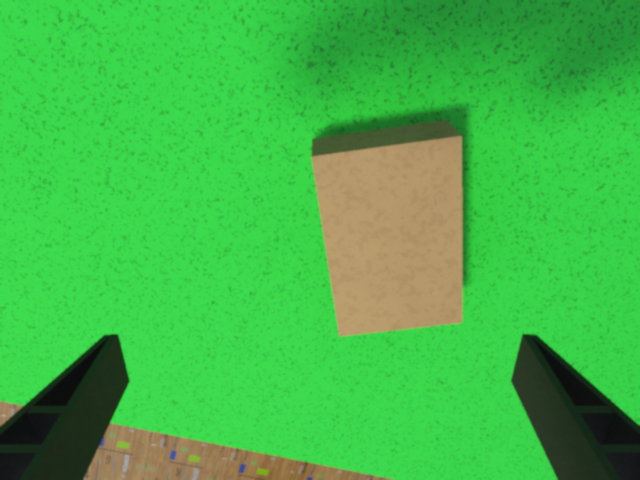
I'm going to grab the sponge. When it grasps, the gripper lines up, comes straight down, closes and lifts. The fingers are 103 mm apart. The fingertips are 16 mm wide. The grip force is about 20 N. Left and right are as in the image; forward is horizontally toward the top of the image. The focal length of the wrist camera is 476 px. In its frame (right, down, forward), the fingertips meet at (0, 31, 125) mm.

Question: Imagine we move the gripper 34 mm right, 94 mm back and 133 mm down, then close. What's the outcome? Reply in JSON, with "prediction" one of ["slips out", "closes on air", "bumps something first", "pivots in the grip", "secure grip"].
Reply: {"prediction": "slips out"}

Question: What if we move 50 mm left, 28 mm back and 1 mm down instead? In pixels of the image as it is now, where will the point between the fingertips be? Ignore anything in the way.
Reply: (149, 431)

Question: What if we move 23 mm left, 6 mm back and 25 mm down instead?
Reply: (248, 319)

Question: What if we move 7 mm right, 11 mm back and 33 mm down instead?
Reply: (341, 316)

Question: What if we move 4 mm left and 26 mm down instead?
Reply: (308, 301)
